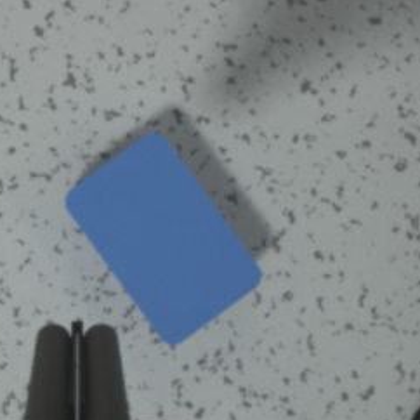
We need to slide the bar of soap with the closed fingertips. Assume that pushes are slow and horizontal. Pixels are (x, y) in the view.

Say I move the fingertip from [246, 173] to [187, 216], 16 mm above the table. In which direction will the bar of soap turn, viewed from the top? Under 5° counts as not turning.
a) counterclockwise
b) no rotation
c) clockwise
b
